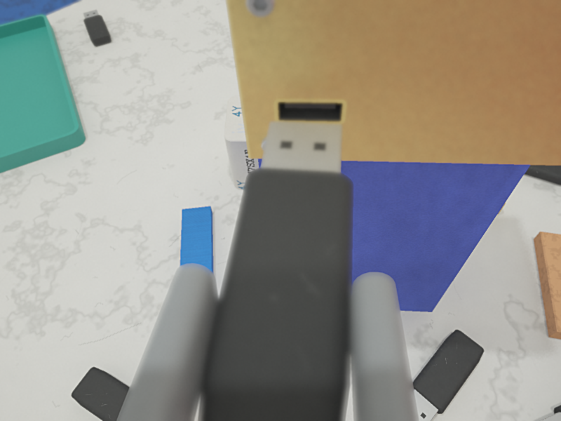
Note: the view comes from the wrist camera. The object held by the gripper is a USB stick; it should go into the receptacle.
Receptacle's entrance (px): (309, 111)
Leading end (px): (305, 132)
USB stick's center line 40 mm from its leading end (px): (276, 372)
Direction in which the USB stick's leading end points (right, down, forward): [0.12, -0.78, 0.61]
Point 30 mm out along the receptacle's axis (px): (305, 248)
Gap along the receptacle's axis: 10.0 mm
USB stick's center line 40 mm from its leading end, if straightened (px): (295, 379)
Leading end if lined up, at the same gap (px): (308, 150)
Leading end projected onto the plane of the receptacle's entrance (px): (307, 93)
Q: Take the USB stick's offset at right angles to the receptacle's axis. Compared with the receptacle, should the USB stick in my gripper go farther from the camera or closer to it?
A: It should go farther from the camera.
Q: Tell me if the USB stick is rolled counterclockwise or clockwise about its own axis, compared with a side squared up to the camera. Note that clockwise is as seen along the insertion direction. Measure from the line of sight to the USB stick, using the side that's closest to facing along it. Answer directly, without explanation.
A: Counterclockwise
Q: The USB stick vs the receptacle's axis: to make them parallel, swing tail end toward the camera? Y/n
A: No
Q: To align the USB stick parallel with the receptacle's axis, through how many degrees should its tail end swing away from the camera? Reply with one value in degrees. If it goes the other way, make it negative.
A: 3.2
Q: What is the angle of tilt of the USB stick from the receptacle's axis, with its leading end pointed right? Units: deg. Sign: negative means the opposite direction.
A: 3.1
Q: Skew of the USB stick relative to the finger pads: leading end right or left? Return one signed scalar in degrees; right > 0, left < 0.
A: 2.2
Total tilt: 4.4°
